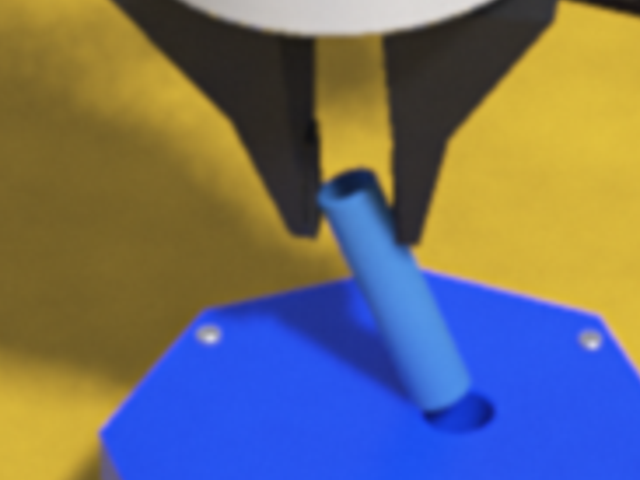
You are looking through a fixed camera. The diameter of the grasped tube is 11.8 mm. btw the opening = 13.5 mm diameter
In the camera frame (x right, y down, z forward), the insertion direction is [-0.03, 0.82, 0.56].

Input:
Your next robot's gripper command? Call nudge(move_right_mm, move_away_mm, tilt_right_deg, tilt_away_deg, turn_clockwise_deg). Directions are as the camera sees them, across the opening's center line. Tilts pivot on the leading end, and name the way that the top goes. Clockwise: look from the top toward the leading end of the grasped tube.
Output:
nudge(3.2, -3.4, 20, -3, 0)
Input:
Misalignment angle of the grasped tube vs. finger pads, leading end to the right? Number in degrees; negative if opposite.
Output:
21
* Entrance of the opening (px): (458, 410)
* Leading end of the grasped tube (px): (440, 389)
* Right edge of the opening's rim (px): (494, 409)
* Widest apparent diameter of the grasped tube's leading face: 63 px
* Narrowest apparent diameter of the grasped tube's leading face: 33 px
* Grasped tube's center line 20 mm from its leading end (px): (402, 306)
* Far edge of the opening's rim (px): (458, 388)
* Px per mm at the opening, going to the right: 5.4
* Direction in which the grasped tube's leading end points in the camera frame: [0.32, 0.80, 0.51]
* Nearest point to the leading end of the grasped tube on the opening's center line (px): (458, 400)
